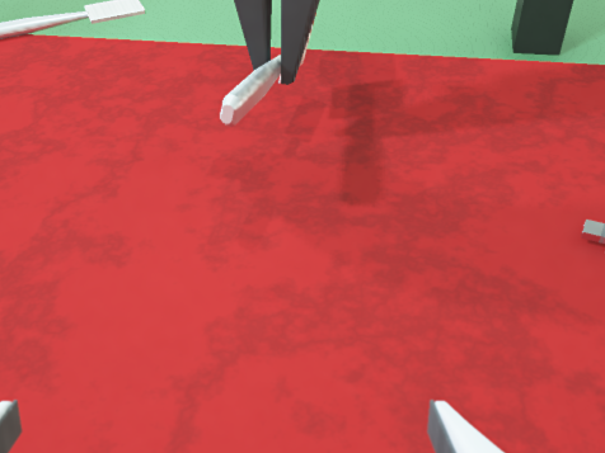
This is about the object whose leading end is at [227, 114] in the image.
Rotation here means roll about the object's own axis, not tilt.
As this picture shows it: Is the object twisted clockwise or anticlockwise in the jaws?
Clockwise
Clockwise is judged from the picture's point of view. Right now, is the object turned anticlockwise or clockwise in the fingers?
Clockwise
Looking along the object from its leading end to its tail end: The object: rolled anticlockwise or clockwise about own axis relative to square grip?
Clockwise
